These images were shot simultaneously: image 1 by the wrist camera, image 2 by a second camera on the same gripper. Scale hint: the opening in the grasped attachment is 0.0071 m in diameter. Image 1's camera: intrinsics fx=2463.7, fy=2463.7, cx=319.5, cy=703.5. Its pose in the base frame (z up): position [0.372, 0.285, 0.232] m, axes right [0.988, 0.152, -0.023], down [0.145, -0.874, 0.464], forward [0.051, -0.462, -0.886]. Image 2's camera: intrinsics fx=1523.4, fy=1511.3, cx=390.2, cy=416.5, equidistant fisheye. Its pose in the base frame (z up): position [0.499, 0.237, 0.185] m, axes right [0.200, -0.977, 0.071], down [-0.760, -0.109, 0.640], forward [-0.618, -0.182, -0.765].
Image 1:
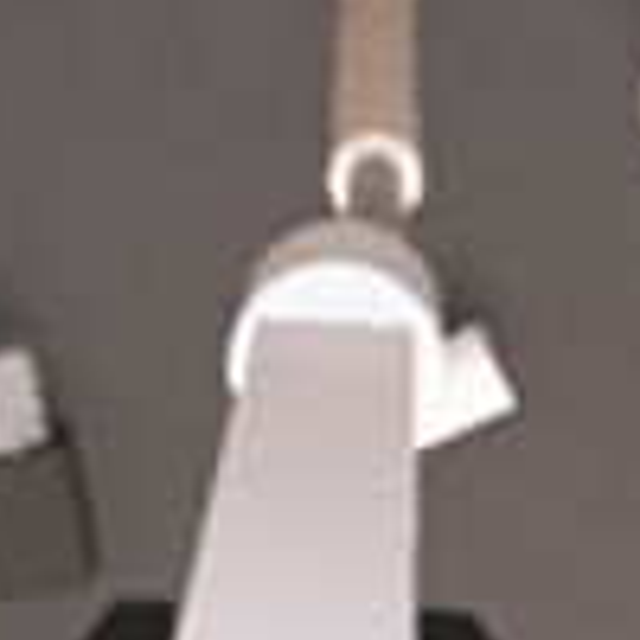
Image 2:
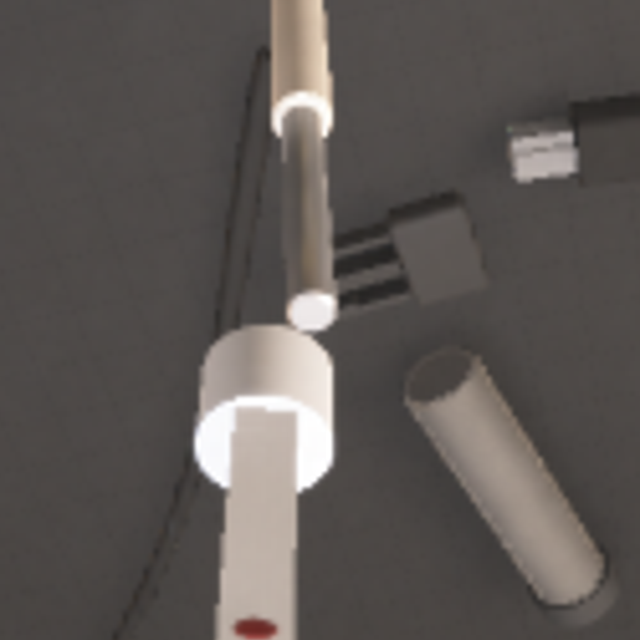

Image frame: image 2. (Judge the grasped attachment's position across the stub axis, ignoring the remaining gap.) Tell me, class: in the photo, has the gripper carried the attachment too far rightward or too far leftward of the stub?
It has carried it too far leftward.

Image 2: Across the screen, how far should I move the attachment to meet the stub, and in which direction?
6.0 mm to the right

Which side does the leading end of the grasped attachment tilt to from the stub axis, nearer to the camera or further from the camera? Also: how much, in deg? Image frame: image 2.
1 deg nearer

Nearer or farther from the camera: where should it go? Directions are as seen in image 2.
nearer

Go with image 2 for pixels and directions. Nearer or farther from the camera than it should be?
farther

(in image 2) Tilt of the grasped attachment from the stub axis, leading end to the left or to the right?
Right

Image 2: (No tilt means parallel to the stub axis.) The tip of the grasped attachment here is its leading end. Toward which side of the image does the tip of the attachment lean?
Right
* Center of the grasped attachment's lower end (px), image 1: (342,317)
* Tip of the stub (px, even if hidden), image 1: (373,346)
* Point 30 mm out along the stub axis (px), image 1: (372,473)
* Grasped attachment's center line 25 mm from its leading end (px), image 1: (330,409)
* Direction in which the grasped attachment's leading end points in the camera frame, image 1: [0.04, -0.42, 0.90]
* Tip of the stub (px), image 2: (311,314)
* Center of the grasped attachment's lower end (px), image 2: (267,374)
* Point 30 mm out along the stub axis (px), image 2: (319,463)
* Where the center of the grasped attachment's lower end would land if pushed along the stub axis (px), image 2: (267,330)
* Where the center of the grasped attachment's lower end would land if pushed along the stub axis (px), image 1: (343,282)

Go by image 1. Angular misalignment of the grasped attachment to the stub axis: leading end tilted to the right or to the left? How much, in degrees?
1 deg right
